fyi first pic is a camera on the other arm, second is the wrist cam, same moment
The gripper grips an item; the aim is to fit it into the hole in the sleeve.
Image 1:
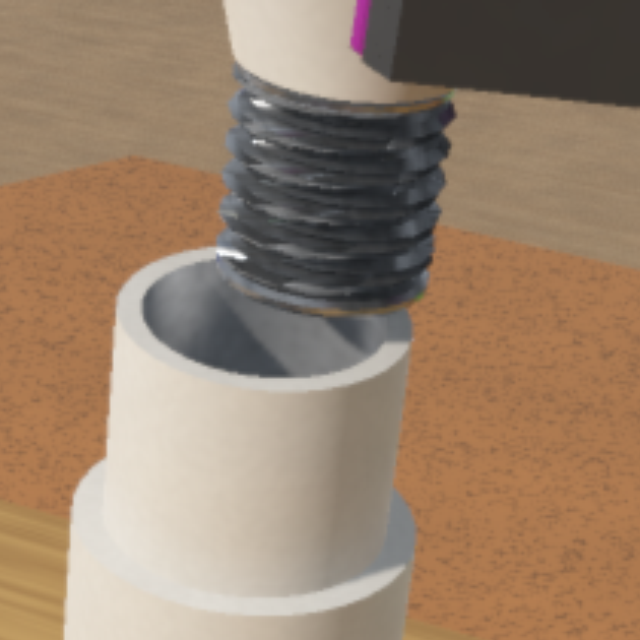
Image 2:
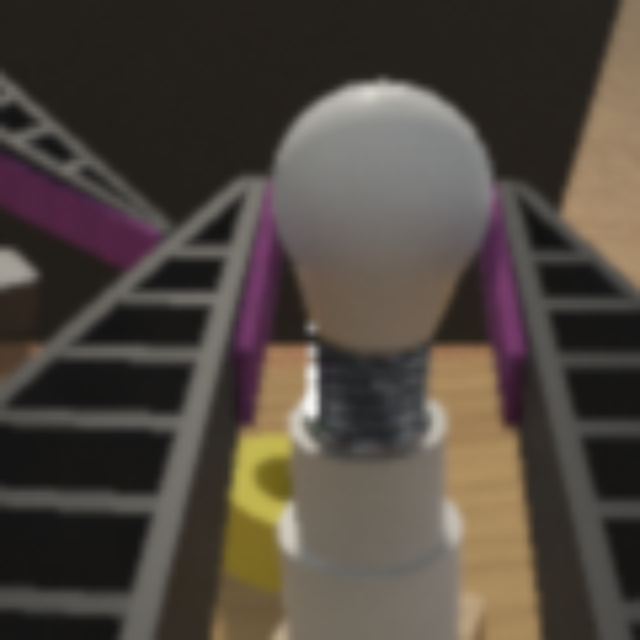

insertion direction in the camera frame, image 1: [-0.08, 0.79, 0.60]
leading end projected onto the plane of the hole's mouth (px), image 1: x=318, y=305
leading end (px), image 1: x=321, y=277

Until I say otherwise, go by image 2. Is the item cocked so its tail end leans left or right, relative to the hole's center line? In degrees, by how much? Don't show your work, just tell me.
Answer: 4° right

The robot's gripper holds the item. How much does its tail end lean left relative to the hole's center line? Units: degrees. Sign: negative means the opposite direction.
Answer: -4
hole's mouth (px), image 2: x=367, y=421
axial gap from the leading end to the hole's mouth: 2 mm
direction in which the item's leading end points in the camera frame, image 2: [-0.08, 0.91, 0.41]
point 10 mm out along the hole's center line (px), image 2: x=366, y=346
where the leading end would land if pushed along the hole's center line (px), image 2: x=367, y=437
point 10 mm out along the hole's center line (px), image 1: x=279, y=170

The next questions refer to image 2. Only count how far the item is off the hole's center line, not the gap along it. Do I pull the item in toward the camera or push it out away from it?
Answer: Push it out away from the camera, 4 mm.

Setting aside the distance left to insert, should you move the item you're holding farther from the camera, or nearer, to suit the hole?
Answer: Farther

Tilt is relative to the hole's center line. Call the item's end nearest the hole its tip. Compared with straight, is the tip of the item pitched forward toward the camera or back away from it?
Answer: The tip is pitched back away from the camera.

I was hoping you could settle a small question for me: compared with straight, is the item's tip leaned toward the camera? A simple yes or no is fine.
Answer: No
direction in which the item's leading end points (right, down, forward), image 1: [-0.10, 0.84, 0.53]
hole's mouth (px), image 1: x=265, y=315
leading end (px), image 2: x=366, y=423
